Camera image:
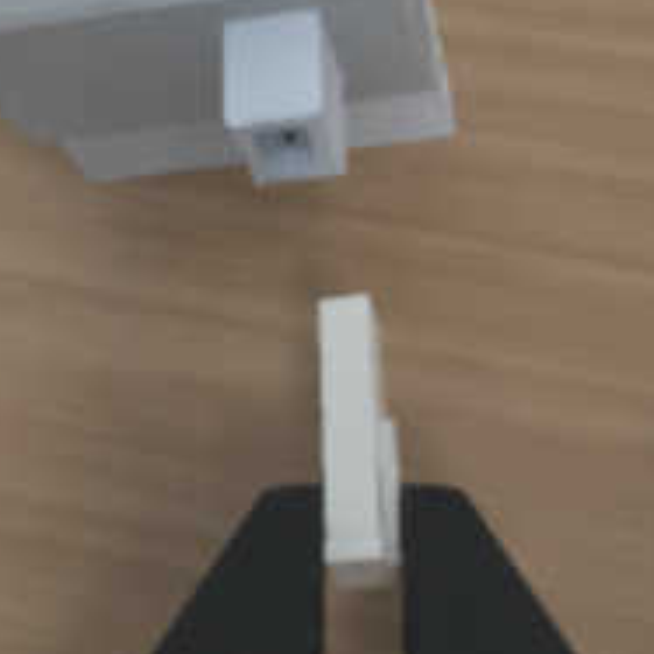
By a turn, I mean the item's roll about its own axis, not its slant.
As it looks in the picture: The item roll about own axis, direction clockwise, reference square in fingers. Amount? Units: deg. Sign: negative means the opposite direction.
-9
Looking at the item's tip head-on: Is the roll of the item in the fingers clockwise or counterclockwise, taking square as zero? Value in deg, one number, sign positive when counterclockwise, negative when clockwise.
-9
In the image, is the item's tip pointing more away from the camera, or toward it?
away
